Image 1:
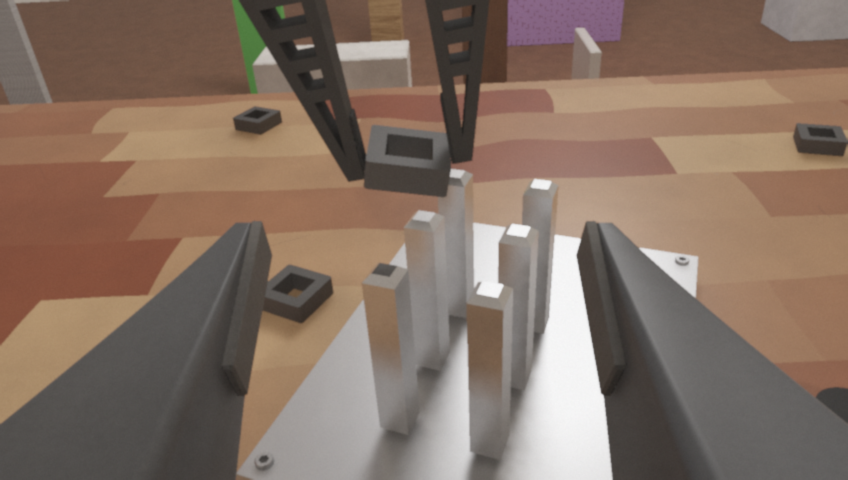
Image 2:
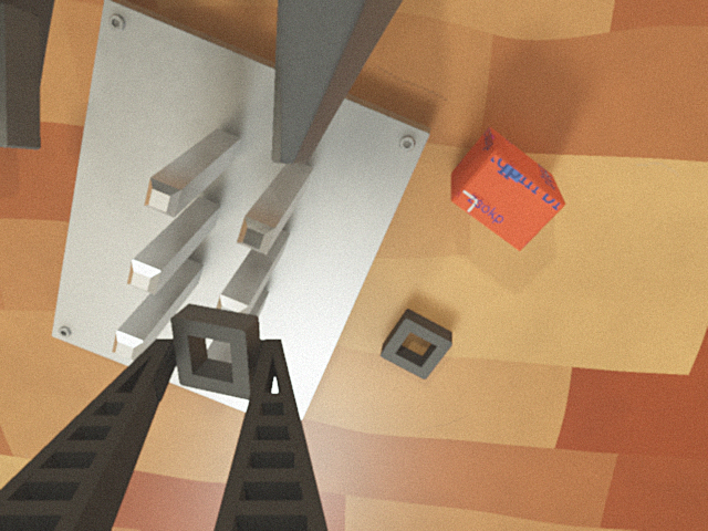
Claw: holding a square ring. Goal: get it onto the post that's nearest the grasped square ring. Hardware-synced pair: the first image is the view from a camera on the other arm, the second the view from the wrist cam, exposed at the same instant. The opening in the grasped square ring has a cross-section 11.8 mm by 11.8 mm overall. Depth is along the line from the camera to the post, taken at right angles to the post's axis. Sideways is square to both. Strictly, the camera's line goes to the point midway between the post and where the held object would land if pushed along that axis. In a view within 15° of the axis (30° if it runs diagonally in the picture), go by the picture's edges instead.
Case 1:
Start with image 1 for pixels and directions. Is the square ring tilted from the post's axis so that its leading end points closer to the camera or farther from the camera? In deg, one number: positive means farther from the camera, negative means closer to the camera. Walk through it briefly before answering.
If it were straight, the square ring would be seen about 63° from end-on
It's seen about 61° from end-on
Its back end leans 63 - 61 = 2° closer to the camera, so its leading end points farther from the camera
Answer: 2
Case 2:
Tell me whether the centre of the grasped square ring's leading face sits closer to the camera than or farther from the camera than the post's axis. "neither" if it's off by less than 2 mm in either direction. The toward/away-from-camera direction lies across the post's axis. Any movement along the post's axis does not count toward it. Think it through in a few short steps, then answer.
Image 1: leading end at (406, 173), post at (423, 216)
Image 2: leading end at (226, 343), post at (228, 315)
Let g be the gap along the axis, d the offset away from image 1's camera, and s the offset to the right in image 1
s ≈ -3.8 mm
In image 1 it looks 11.2 mm out along the axis: 0.86 g + 0.51 d + 0.01 s = 11.2
In image 2 it looks 3.3 mm across the axis (right is positive): 0.57 d - 0.82 s = 3.3
Solving: g = 12.9 mm, d = 0.3 mm
Answer: neither
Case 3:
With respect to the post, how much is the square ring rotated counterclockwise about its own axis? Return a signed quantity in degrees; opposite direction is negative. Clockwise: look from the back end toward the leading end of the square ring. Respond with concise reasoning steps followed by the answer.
Across its leading end, its midline runs from (366, 168) to (445, 177)
Matched to the post, that would run from (370, 162) to (443, 184)
So it's rolled about 21° counterclockwise
Answer: 21
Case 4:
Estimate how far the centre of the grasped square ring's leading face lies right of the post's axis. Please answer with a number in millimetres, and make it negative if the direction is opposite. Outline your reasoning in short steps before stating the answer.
Leading end at (406, 173), post at (423, 216)
Gap along the axis ≈ 12.9 mm
Pushed straight on, it lands at (409, 216)
Its miss has a component of 14.3 px left
Scale that way ≈ 3.74 px/mm
Offset = 14.3 / 3.74 = 3.8 mm
Answer: -3.8
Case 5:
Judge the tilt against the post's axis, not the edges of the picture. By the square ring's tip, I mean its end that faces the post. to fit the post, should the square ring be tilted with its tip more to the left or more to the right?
right
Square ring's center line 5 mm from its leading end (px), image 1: (408, 156)
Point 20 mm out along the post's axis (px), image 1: (419, 147)
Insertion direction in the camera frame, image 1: [0.05, 0.84, 0.54]
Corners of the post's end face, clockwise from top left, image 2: (222, 305), (238, 312), (233, 325), (218, 318)
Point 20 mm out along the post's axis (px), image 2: (201, 358)
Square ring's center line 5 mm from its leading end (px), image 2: (216, 353)
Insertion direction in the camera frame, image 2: [0.14, -0.44, 0.89]
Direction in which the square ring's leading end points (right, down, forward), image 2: [0.31, -0.39, 0.87]
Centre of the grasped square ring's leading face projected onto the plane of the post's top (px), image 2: (241, 316)
